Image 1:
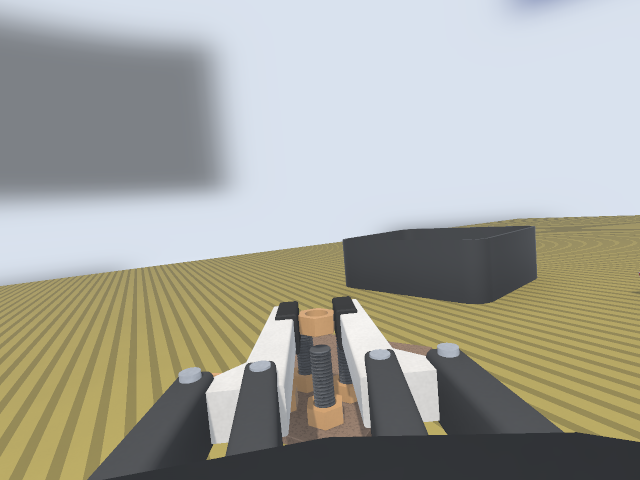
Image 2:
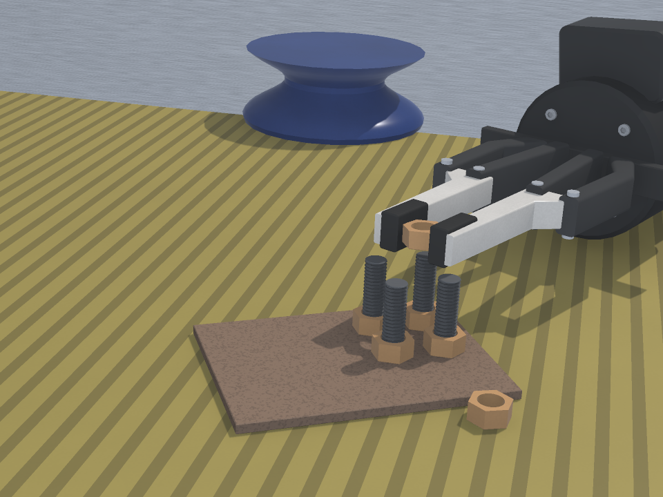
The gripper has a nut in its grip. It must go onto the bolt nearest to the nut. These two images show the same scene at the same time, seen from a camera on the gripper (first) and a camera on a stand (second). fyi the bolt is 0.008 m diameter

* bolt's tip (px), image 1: (320, 348)
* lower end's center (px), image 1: (317, 330)
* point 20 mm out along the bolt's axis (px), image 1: (315, 294)
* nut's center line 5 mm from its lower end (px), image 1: (316, 317)
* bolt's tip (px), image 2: (426, 254)
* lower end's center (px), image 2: (422, 244)
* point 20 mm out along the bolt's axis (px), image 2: (430, 202)
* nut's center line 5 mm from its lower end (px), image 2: (423, 231)
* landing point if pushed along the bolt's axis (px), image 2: (421, 258)
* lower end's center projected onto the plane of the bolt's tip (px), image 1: (318, 344)
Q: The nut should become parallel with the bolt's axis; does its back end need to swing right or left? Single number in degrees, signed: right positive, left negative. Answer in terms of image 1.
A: -2
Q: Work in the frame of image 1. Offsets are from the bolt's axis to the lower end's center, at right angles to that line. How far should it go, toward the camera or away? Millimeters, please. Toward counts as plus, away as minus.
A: +4 mm
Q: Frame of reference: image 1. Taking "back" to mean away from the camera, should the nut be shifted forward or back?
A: forward
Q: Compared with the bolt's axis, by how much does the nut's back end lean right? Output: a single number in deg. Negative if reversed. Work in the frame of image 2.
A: -2
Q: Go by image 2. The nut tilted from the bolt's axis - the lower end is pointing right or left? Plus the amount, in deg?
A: right, 2 degrees
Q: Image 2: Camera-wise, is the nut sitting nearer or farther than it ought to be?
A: nearer
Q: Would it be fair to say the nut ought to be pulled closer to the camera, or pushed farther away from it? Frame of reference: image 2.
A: pushed
